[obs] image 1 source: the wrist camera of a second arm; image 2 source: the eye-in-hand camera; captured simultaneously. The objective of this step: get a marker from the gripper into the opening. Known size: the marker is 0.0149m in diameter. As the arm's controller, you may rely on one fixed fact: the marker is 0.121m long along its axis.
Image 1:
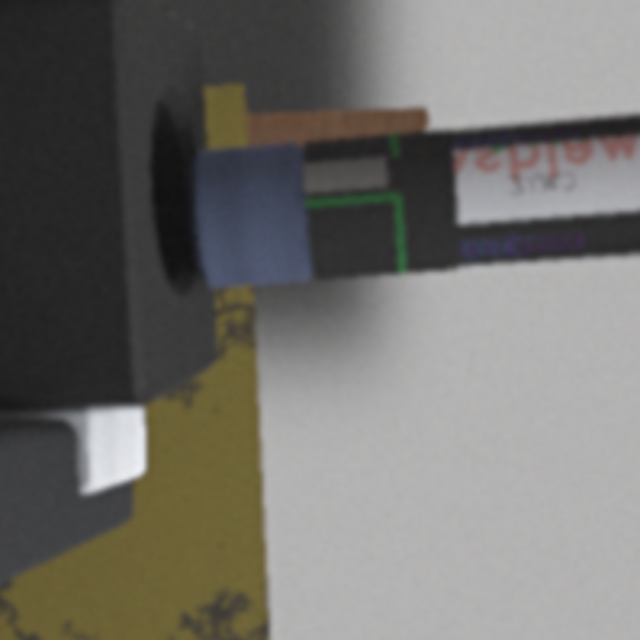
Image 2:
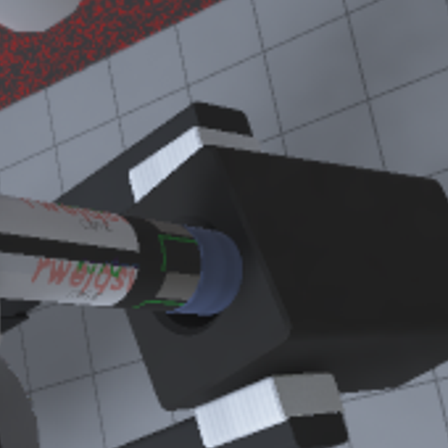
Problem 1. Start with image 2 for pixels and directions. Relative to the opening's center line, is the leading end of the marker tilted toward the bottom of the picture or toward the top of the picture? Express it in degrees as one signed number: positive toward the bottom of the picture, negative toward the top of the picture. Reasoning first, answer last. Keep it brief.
Leading end at (212, 273)
30 mm back along its center line: (91, 258)
If it were straight, that would be at (85, 269)
The difference has a component of 11.4 px toward the top of the picture
At about 6.4 px/mm, that's 11.4 / 6.4 = 1.8 mm
Its tail end leans asin(1.8 / 30) = 3° that way, so its leading end points toward the bottom of the picture
Final answer: 3
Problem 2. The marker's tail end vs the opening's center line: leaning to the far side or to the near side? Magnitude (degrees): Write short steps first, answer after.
If it were straight, the marker would be seen about 41° from end-on
It's seen about 39° from end-on
Its tail end leans 41 - 39 = 2° to the near side, so its leading end points to the far side
Final answer: Near side, 2°
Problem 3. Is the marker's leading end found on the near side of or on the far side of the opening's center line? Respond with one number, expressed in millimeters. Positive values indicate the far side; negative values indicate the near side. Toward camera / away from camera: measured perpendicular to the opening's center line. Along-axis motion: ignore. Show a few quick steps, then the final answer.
Image 2: leading end at (212, 273), opening at (186, 275)
Image 1: leading end at (198, 220), opening at (178, 192)
Let g be the gap along the axis, d the offset away from image 2's camera, and s the offset downward in image 2
s ≈ -0.6 mm
In image 2 it looks -4.5 mm out along the axis: 0.68 g + 0.73 d = -4.5
In image 1 it looks 2.0 mm out along the axis: 0.97 g - 0.2 d - 0.12 s = 2.0
Solving: g = 0.6 mm, d = -6.7 mm
Final answer: -6.7
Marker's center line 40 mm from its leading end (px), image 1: (580, 189)
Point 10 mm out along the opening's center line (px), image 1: (273, 187)
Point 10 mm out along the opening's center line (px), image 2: (147, 274)
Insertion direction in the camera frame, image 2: [0.75, -0.01, 0.66]
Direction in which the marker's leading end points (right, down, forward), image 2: [0.72, 0.05, 0.70]
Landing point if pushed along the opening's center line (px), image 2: (214, 273)
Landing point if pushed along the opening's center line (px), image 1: (192, 220)
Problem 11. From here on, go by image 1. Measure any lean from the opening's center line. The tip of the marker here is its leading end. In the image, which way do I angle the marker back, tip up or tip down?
Tip up
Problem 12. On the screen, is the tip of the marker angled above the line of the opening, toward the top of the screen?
No
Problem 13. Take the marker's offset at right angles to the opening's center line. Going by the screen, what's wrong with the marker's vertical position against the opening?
It's low
